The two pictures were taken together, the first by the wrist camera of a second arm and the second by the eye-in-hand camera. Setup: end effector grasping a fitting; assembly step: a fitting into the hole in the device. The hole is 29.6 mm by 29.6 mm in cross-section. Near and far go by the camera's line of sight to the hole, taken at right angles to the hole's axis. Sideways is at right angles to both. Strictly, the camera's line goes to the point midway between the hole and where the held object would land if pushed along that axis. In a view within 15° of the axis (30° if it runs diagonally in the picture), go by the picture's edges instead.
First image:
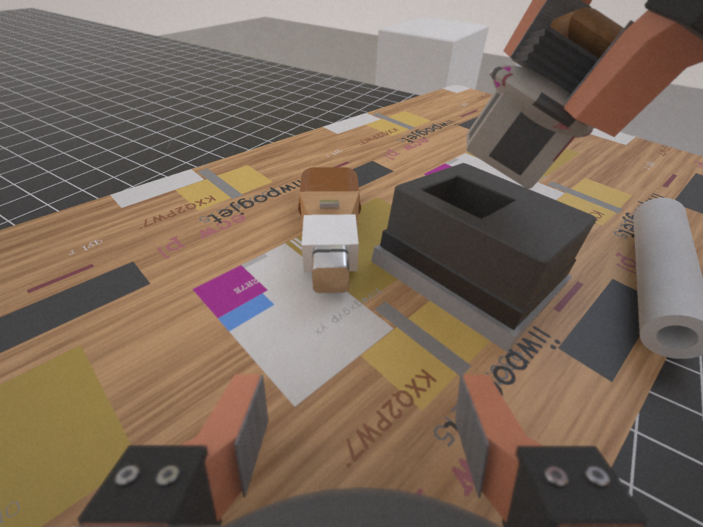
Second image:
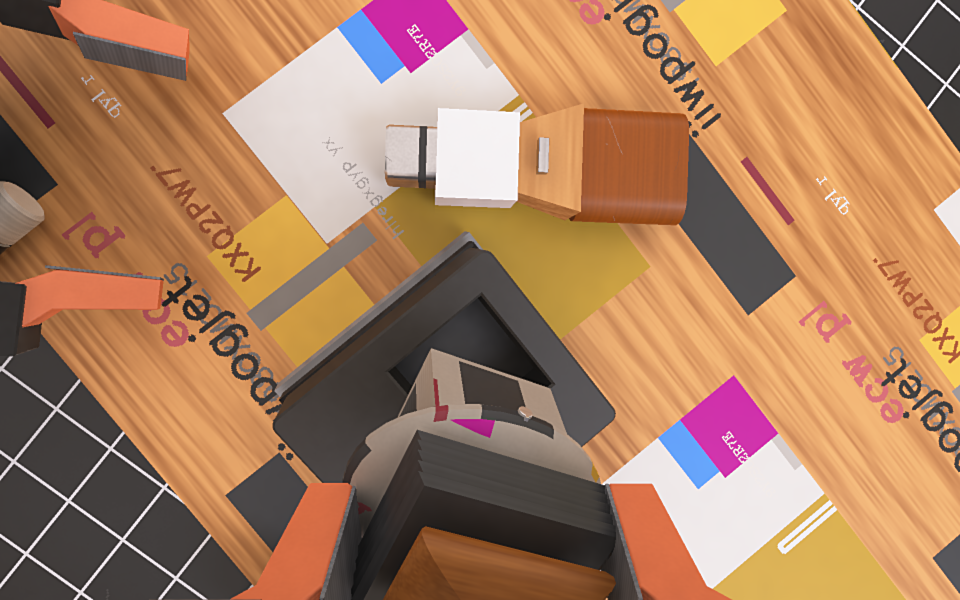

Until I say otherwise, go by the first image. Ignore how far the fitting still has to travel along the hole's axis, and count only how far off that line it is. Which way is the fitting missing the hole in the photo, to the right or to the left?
It's missing it to the right.
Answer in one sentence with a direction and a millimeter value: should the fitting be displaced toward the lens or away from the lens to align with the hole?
It should be displaced 1.8 mm away from the lens.
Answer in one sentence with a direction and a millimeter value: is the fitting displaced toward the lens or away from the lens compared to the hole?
It is displaced 1.8 mm toward the lens.
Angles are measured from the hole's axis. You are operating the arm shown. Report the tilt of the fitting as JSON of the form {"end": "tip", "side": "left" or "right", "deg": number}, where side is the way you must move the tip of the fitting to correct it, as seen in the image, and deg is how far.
{"end": "tip", "side": "right", "deg": 19}
